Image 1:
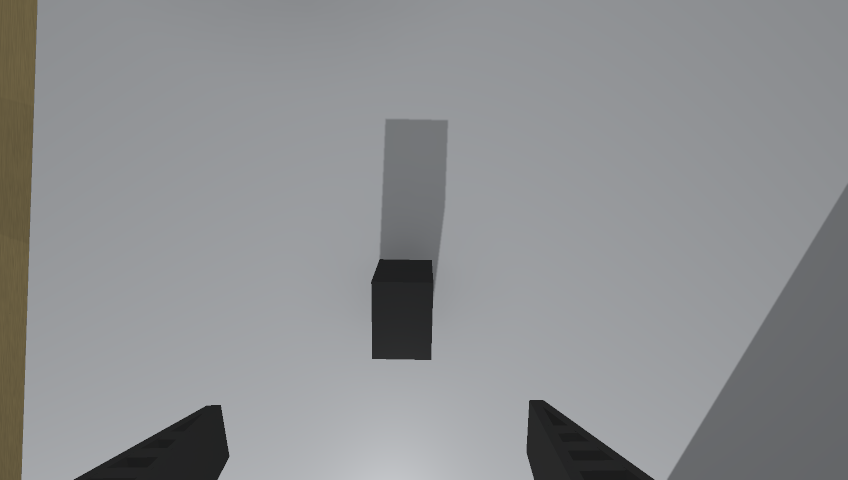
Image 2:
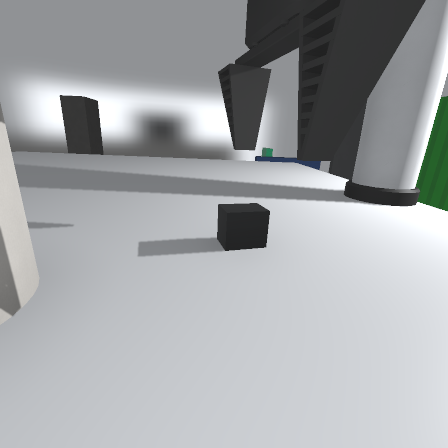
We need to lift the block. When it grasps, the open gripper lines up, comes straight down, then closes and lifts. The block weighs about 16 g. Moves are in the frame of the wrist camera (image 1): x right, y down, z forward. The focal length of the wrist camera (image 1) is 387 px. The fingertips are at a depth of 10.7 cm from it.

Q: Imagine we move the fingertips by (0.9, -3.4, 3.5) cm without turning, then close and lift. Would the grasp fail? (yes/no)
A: no

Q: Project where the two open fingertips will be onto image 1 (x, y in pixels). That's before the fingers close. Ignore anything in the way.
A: (298, 293) and (527, 289)

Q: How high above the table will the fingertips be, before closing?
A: 2.2 cm
